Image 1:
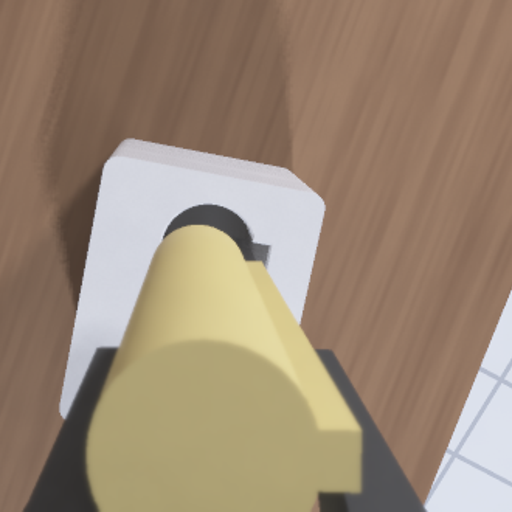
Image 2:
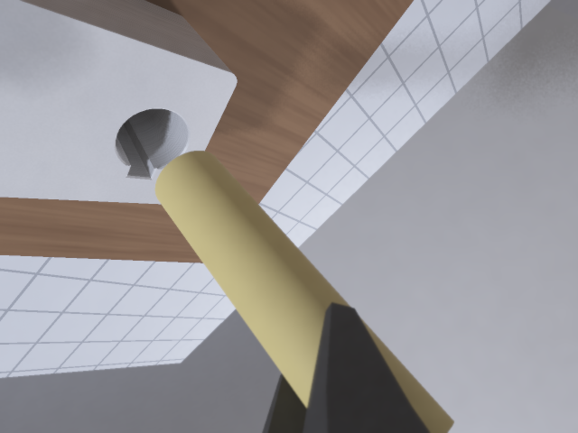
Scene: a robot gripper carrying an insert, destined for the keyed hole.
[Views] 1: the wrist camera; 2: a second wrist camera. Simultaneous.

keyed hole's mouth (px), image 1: (207, 250)
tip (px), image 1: (197, 272)
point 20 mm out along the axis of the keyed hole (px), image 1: (211, 269)
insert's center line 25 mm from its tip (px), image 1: (198, 293)
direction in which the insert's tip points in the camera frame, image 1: [0.03, 0.01, 1.00]
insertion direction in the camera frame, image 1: [0.00, -0.10, 0.99]
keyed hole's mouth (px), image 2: (154, 141)
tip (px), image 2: (189, 180)
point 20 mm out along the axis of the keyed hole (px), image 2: (171, 172)
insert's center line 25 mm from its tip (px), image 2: (225, 225)
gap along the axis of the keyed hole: 30.0 mm
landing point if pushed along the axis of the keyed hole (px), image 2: (160, 132)
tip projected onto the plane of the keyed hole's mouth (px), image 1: (194, 244)

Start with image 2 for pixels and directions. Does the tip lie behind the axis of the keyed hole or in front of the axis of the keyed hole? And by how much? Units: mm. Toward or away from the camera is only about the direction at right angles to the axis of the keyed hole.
2.4 mm in front

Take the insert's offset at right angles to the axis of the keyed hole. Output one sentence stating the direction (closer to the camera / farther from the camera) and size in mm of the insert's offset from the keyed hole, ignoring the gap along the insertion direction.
The insert is 2.4 mm closer to the camera.

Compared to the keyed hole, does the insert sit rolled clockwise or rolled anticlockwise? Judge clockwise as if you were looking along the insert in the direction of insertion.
anticlockwise

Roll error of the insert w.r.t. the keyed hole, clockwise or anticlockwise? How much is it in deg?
10.4 degrees anticlockwise

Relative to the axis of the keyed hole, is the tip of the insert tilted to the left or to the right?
left

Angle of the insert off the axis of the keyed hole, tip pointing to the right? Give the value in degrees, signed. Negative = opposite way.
-6.3

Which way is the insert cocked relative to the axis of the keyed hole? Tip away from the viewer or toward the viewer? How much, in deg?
2.0 degrees toward

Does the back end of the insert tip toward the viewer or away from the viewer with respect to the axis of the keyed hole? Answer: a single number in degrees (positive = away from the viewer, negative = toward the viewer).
2.0

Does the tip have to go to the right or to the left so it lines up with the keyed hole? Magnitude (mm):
4.0 mm left

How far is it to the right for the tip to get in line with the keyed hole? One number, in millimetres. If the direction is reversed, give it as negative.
-4.0
